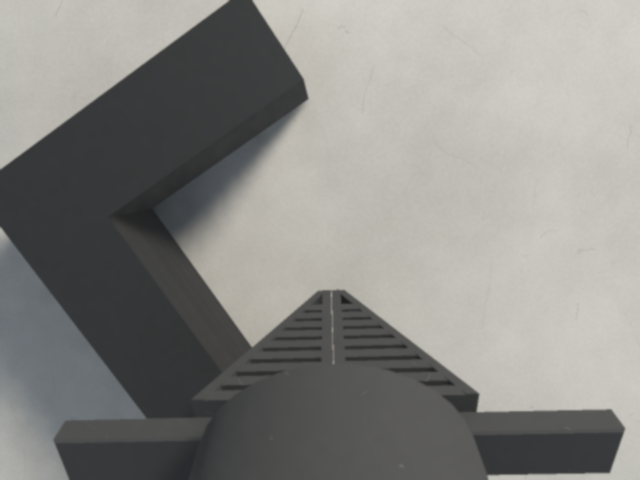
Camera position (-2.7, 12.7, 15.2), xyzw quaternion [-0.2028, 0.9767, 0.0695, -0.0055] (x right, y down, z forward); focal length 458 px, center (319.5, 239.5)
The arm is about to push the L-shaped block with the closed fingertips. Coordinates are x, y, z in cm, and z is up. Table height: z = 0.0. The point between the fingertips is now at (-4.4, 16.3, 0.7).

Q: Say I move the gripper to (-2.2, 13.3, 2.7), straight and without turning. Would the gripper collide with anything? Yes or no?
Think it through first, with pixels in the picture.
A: Path of the gripper's tip: (331, 300) to (302, 188)
Height above the table: 0.7 cm to 2.7 cm
Nothing is in the way.
Answer: No

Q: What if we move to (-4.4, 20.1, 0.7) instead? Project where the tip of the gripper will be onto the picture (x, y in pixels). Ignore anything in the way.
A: (286, 399)
